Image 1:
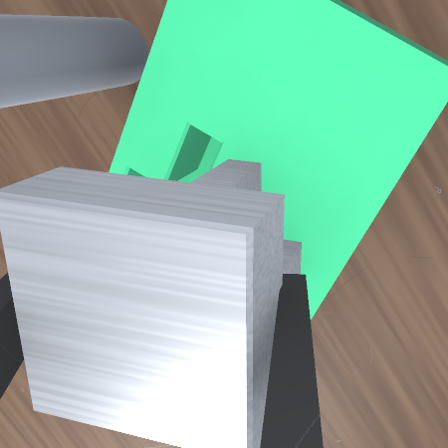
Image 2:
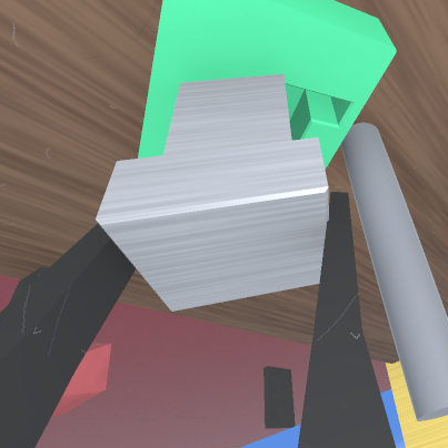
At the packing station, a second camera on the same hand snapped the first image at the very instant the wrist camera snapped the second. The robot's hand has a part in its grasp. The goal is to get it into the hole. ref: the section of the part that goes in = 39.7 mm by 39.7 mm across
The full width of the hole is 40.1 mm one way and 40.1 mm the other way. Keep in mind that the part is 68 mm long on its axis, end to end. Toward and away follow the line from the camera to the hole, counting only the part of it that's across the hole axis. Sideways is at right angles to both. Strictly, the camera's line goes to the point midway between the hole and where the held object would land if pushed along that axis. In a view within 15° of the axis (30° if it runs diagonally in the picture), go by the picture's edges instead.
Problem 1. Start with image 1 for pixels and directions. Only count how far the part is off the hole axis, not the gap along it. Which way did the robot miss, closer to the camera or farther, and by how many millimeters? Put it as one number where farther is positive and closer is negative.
-11 mm
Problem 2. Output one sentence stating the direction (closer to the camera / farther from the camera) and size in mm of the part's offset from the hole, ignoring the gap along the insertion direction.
The part is 11 mm closer to the camera.
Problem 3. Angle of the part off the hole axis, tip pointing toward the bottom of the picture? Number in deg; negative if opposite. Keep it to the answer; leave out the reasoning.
0
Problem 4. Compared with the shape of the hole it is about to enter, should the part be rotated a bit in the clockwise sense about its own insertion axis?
Yes
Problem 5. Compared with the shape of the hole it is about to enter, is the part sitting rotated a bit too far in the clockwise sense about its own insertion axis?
No
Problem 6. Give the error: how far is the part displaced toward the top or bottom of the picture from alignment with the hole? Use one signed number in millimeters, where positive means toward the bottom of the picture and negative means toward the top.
+21 mm
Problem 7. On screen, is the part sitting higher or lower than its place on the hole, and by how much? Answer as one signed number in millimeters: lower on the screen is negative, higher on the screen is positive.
-21 mm
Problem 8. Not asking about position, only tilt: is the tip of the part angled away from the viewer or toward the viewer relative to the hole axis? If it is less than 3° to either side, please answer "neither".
neither
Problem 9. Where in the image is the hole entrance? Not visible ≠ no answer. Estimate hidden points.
(183, 184)
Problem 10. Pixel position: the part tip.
(244, 218)
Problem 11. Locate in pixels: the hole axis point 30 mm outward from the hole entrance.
(131, 216)
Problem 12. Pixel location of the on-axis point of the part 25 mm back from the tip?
(213, 249)
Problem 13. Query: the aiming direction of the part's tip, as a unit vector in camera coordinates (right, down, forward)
[0.24, -0.32, 0.92]
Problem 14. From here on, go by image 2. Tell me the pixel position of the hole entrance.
(295, 125)
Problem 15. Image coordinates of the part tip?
(242, 116)
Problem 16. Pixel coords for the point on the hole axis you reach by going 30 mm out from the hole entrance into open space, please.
(301, 174)
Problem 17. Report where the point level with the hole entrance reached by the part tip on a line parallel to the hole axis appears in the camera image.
(242, 116)
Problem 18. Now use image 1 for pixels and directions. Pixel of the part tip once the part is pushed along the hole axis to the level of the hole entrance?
(245, 218)
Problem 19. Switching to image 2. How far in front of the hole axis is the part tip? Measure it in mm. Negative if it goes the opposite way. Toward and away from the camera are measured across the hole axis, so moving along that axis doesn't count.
7
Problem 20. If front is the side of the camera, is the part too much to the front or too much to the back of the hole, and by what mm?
Too much to the front, 7 mm.
